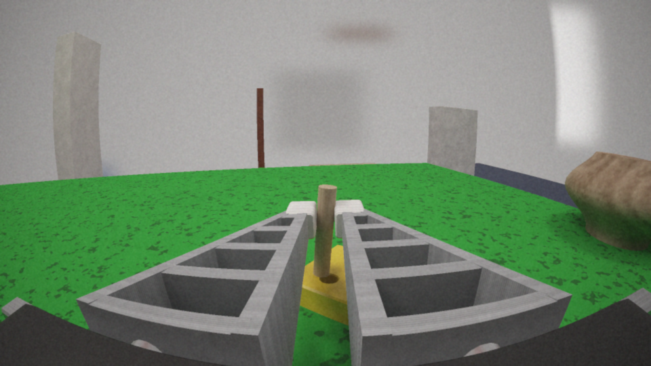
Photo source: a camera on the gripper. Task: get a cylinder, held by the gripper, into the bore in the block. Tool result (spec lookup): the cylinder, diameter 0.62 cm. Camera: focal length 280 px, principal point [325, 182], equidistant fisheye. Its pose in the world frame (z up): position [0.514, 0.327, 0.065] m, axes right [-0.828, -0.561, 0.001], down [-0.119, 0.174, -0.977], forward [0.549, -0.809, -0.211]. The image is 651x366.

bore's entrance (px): [329, 278]
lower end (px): [321, 273]
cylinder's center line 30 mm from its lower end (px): [327, 196]
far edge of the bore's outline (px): [329, 274]
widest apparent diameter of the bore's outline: 18 px
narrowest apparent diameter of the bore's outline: 9 px
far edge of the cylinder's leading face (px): [321, 269]
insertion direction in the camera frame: [0.00, 0.98, 0.21]
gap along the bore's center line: 0.4 mm
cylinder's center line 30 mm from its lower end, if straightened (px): [320, 196]
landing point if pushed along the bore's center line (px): [321, 274]

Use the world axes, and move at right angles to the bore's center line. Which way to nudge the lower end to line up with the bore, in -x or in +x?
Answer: -x

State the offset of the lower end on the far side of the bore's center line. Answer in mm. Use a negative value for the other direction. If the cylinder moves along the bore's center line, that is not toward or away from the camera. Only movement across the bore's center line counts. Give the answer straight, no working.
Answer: 3.2

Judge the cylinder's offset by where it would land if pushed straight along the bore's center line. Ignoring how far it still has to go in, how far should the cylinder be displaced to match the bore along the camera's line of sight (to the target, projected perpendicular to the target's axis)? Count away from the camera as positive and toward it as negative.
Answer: -3.2 mm

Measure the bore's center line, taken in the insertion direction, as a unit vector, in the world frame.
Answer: [0.00, 0.00, -1.00]

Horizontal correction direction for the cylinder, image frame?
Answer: right

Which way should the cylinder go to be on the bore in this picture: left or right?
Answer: right

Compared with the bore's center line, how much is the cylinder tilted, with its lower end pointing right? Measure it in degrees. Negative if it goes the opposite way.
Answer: -4

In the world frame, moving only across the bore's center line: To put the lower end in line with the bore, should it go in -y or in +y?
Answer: +y

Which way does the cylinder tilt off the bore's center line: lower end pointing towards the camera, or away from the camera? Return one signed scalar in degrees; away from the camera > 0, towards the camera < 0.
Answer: 0

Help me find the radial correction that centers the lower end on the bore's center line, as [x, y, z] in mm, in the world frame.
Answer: [-4.3, 1.0, 0.0]
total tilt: 4°
